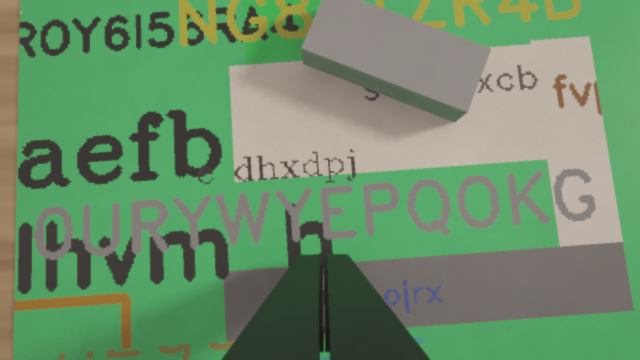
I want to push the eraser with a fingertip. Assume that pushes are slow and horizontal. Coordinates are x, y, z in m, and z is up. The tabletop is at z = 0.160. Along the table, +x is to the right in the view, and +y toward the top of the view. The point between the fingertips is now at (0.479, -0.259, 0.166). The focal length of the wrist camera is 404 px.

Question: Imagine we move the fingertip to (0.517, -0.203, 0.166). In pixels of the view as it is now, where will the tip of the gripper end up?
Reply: (445, 74)

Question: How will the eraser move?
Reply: It slides, and turns counterclockwise by about 25° (seen from above).
